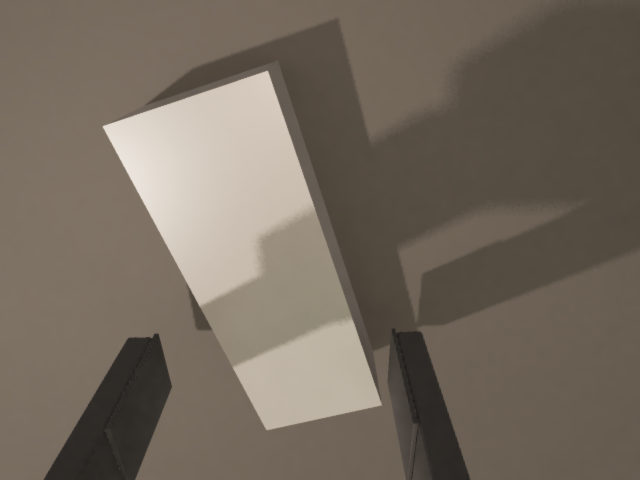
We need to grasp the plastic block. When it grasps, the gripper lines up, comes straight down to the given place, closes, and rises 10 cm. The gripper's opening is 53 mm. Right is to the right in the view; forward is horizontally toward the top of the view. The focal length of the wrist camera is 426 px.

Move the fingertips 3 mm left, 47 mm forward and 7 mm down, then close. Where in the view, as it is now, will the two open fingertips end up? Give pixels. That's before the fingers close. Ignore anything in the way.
(121, 160) and (384, 153)

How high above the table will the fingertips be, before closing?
8 mm

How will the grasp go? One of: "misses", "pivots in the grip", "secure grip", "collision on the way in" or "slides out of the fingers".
secure grip

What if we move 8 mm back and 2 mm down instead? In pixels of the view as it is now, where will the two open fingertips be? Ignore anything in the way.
(173, 378) and (385, 373)

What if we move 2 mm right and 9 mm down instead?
(183, 335) and (390, 331)

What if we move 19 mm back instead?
(178, 417) and (383, 413)
